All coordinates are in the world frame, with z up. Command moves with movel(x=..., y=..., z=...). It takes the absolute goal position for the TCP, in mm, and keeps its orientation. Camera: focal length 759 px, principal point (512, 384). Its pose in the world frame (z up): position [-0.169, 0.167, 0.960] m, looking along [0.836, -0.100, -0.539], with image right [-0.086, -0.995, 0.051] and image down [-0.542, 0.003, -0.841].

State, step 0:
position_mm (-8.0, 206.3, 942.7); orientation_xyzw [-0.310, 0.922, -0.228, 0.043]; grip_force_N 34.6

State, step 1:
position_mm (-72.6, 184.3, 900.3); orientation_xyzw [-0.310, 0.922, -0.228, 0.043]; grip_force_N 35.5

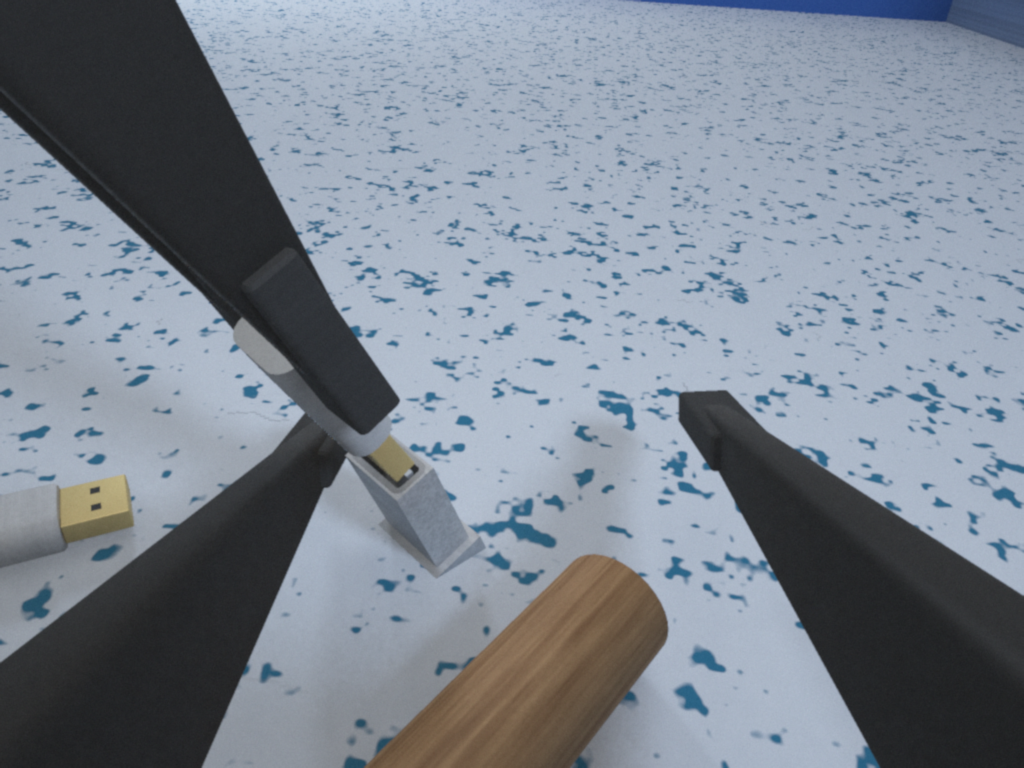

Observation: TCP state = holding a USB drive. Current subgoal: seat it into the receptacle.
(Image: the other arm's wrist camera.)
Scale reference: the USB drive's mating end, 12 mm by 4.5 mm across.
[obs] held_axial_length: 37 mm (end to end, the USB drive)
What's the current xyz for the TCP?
(-72.6, 184.3, 900.3)
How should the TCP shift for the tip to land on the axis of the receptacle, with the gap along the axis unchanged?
movel(x=-72.0, y=184.7, z=900.3)
